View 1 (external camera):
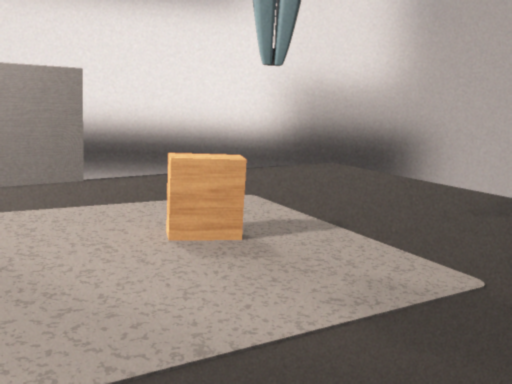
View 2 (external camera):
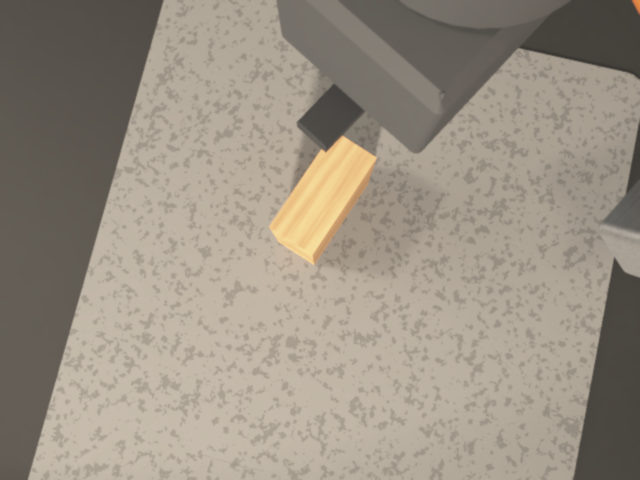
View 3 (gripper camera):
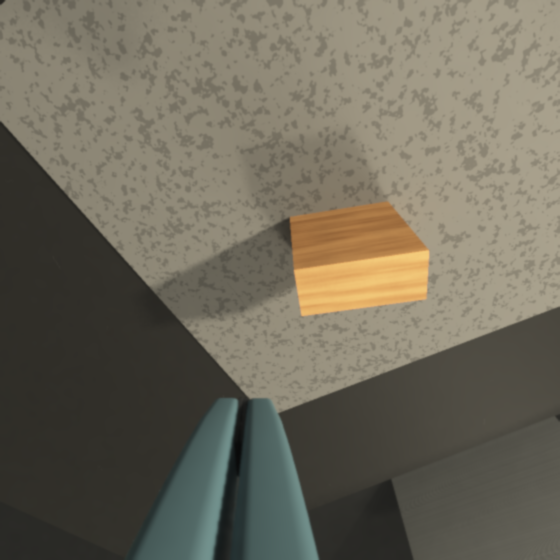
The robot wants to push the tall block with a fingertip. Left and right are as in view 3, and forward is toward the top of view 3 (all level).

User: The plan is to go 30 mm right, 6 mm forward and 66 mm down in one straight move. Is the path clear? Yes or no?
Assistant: Yes
